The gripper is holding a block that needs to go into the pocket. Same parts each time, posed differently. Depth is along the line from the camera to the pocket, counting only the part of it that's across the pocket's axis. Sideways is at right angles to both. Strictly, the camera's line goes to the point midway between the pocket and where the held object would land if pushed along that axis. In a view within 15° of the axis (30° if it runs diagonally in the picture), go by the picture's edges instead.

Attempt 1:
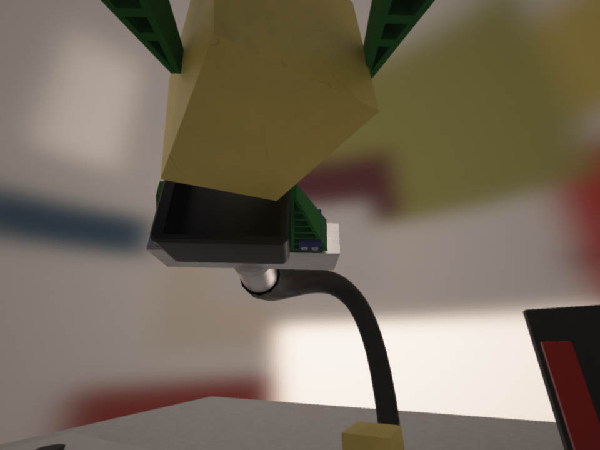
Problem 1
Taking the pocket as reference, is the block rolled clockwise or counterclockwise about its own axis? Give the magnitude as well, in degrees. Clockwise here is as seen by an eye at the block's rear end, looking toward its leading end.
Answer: 7.8° counterclockwise

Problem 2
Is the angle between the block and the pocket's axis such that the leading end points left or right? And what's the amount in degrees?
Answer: 28.9° left

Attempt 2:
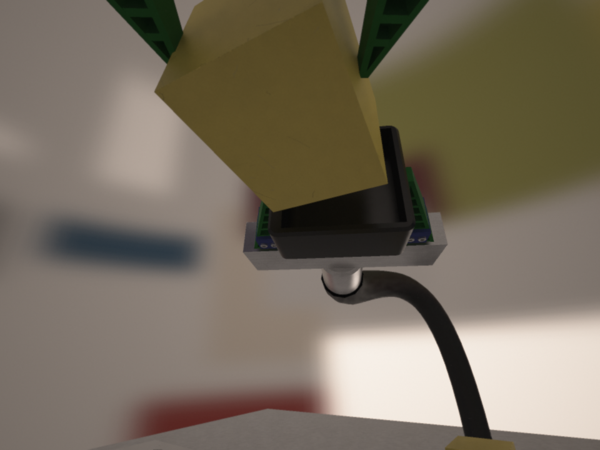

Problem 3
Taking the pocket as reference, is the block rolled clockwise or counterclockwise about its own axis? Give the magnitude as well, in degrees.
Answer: 0.0°

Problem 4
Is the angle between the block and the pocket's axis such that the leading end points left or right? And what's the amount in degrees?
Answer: 17.8° right

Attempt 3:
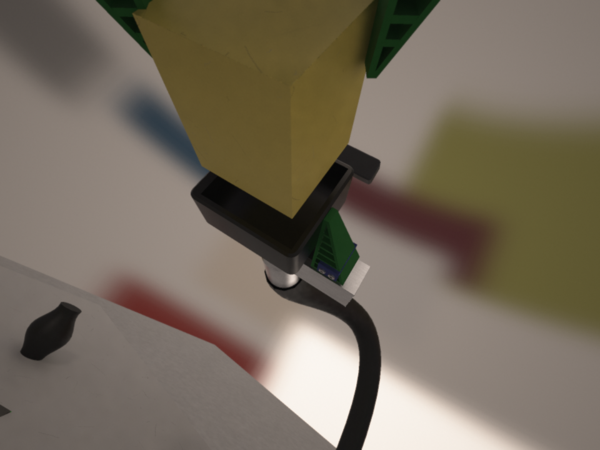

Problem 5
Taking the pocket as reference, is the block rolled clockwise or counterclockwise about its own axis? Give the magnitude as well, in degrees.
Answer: 0.0°

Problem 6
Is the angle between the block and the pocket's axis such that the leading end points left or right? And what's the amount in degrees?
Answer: 0.2° left

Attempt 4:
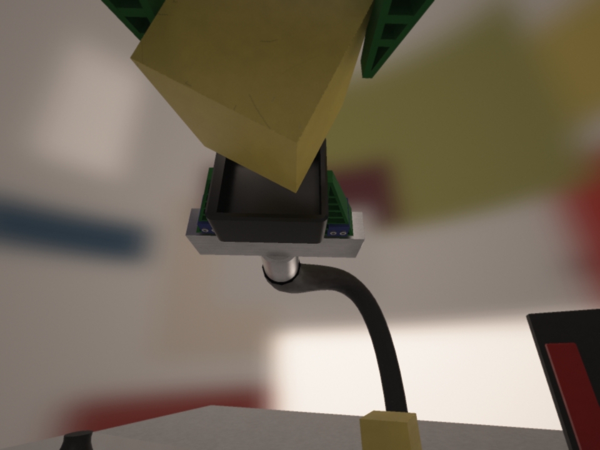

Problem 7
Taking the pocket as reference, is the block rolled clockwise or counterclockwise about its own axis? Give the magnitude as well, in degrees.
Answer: 26.1° clockwise

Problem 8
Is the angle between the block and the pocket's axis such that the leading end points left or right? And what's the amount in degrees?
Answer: 2.2° right

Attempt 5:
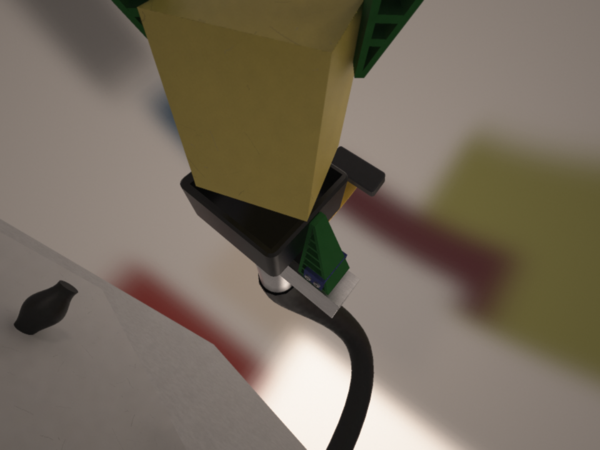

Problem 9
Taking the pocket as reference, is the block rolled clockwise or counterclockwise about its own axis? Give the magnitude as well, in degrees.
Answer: 20.2° counterclockwise

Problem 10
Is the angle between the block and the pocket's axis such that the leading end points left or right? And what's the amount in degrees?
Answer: 3.3° left

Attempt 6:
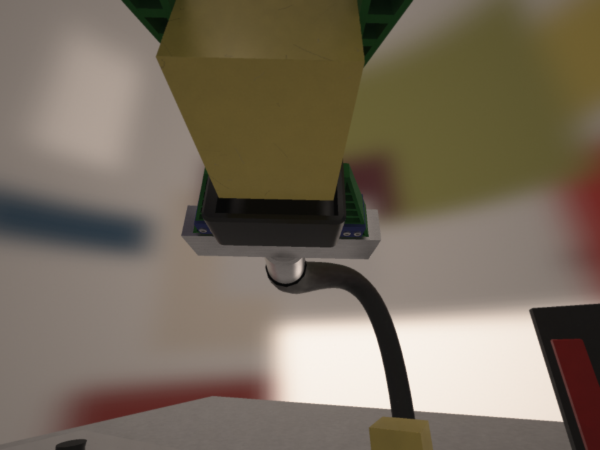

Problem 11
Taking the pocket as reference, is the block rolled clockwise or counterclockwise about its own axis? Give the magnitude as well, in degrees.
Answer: 0.0°

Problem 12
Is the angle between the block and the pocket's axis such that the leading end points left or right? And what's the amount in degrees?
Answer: 0.0°

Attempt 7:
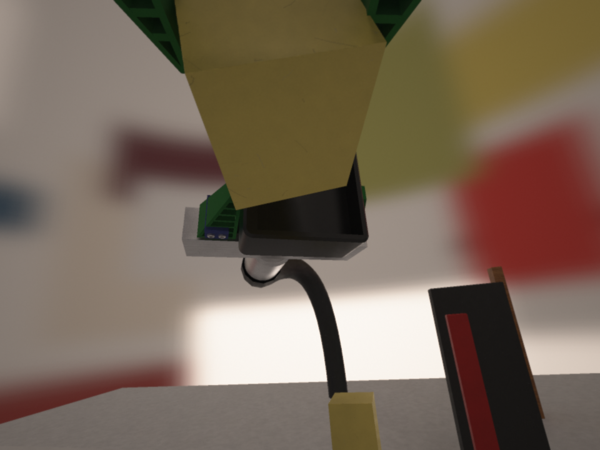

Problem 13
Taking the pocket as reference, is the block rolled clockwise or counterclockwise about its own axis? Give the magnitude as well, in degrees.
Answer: 11.6° counterclockwise

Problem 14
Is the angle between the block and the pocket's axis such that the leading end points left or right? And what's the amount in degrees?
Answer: 14.5° right

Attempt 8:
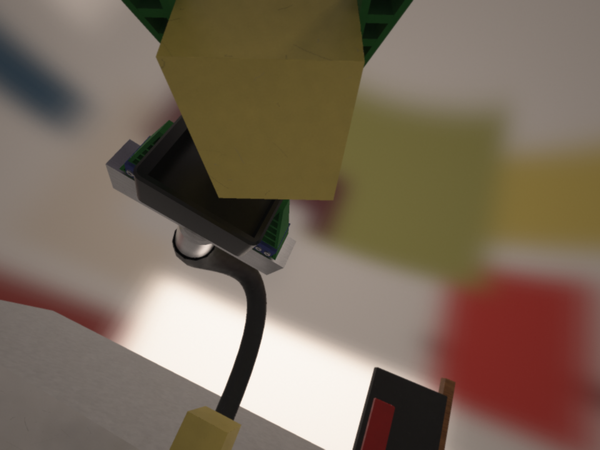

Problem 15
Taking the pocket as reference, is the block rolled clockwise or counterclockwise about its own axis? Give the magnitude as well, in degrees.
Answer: 22.2° counterclockwise

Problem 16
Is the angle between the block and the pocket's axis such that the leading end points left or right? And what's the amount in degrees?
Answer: 24.9° right
